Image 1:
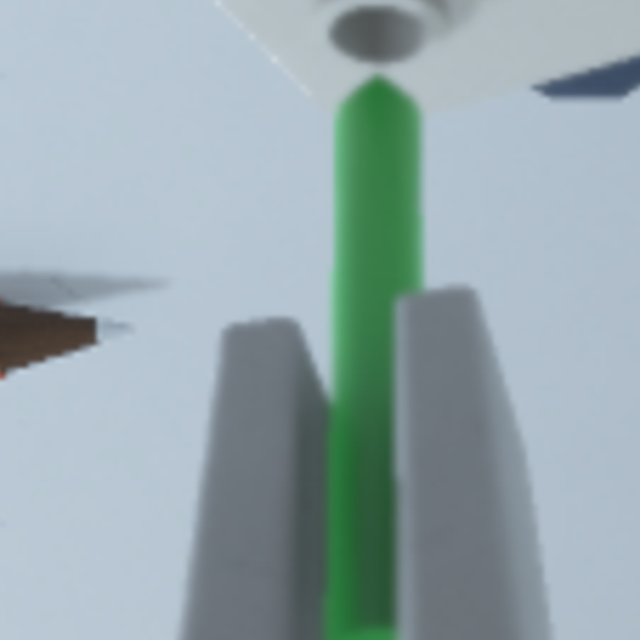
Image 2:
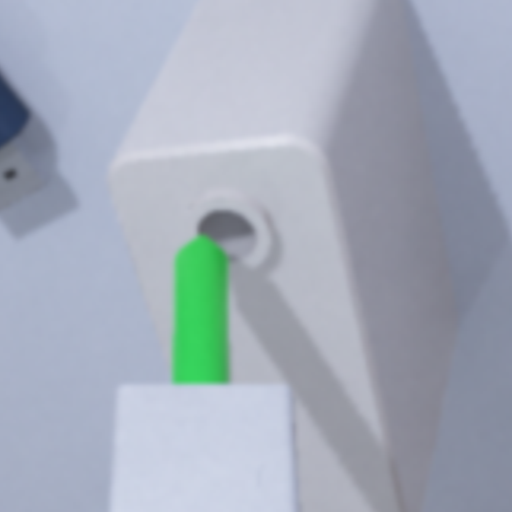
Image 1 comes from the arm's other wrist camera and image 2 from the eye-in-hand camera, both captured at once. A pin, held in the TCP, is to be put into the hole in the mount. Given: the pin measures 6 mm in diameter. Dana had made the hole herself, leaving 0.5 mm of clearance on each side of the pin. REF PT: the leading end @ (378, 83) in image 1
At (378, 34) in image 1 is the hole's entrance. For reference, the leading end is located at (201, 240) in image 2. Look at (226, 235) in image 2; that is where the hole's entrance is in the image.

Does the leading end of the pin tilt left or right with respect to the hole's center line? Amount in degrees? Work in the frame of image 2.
left, 15°
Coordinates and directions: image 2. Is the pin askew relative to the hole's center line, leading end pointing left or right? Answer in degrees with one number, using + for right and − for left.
-15
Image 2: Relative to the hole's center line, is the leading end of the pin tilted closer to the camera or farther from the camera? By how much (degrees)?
closer, 1°
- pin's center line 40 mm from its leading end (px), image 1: (378, 518)
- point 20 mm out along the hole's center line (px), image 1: (368, 279)
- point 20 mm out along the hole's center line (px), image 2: (183, 342)
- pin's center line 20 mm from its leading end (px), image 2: (201, 366)
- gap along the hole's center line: 2.5 mm
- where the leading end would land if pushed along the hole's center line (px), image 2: (206, 228)
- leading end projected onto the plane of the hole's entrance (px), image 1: (379, 55)
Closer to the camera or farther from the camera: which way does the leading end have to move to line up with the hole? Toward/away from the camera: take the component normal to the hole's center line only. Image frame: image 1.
closer
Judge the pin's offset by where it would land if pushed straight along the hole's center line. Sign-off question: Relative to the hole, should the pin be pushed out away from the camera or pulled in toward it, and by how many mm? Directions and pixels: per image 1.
In toward the camera, 2.4 mm
